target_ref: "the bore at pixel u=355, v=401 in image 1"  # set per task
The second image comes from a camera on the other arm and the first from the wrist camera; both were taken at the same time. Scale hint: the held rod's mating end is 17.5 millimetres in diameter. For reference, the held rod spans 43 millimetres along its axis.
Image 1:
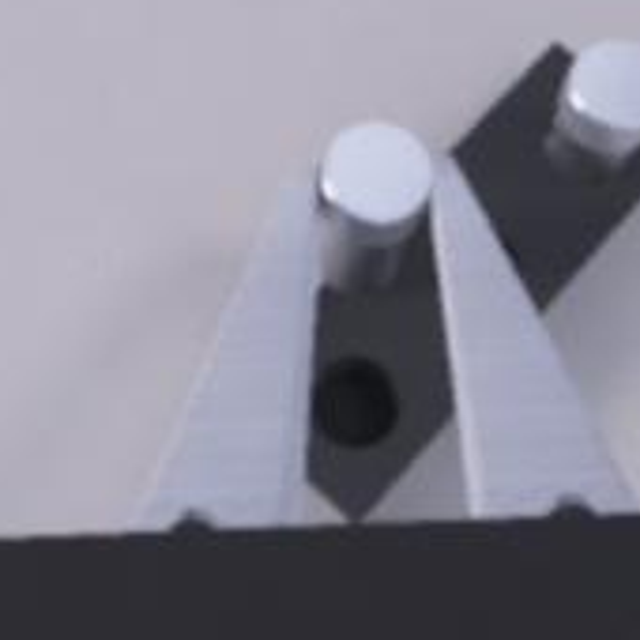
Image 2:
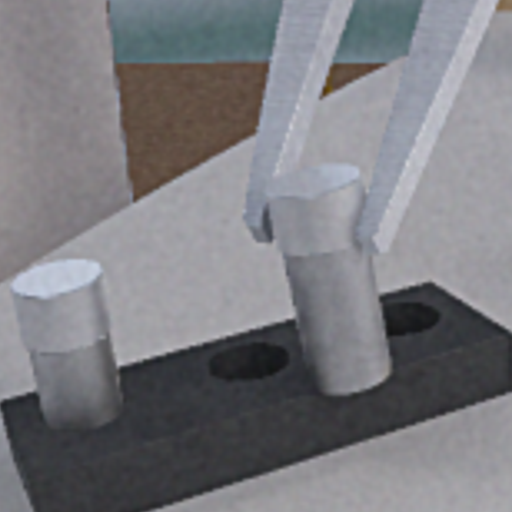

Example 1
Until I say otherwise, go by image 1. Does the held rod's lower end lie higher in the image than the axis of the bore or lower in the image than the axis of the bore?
higher
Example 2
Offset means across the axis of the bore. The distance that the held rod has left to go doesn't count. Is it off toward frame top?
Yes
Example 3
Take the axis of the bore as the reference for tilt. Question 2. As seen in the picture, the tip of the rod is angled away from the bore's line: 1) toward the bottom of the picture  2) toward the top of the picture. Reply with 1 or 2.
1
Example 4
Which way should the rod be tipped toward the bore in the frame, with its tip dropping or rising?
rising
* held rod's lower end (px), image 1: x=356, y=256
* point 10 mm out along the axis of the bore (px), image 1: x=355, y=392
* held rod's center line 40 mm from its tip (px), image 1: x=376, y=177
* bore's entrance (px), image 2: x=400, y=318
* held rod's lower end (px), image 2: x=350, y=373
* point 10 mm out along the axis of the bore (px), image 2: x=398, y=278
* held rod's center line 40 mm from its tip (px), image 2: x=315, y=193
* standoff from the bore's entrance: 0.9 mm
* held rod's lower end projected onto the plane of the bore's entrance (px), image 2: x=351, y=377
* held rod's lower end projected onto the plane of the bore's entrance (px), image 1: x=356, y=257
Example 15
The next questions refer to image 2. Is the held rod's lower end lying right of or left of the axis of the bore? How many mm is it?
left, 12.2 mm
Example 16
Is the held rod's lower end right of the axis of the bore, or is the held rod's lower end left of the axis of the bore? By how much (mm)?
left, 12.2 mm
